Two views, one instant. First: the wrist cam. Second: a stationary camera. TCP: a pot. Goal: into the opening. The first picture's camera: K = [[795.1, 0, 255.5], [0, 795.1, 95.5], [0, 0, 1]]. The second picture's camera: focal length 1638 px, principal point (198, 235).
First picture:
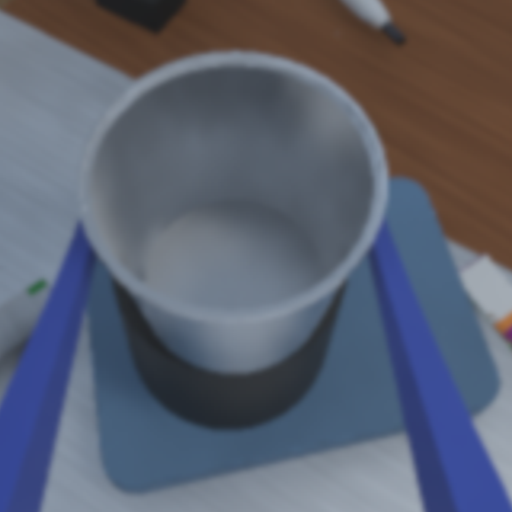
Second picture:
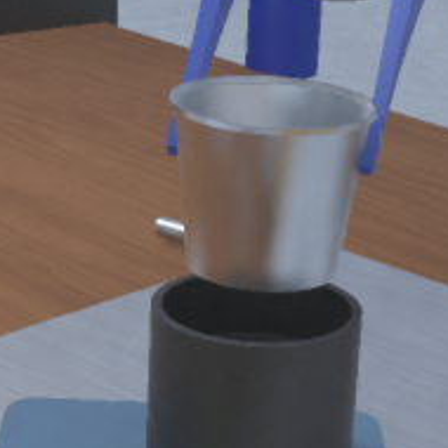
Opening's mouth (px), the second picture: (256, 305)
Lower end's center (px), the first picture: (234, 279)
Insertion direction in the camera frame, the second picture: [-0.04, 0.94, 0.33]

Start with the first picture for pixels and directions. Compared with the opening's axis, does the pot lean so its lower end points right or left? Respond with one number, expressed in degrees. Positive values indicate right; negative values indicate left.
0.9

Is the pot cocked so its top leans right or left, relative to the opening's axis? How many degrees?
0.9° left
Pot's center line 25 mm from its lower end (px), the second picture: (266, 189)
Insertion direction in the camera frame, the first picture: [-0.03, 0.61, 0.79]

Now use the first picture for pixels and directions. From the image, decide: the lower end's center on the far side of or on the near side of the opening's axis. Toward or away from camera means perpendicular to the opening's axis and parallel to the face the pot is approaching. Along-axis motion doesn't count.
Near side

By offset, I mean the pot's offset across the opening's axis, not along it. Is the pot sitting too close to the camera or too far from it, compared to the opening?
Too close
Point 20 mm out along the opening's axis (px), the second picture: (259, 245)

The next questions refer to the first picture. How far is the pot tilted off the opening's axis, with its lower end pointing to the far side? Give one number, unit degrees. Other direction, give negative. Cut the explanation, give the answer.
-0.1

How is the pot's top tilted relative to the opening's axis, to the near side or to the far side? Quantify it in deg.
0.1° to the far side
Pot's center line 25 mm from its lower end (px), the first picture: (233, 234)
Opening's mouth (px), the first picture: (230, 253)
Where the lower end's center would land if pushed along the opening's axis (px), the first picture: (234, 294)

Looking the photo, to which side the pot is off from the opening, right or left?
Right

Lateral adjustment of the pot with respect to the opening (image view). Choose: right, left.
Left
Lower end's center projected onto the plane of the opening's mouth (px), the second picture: (259, 291)
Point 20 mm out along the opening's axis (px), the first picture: (230, 218)
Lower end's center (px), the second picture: (261, 264)

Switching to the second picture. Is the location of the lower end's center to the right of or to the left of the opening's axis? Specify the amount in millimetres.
1 mm right
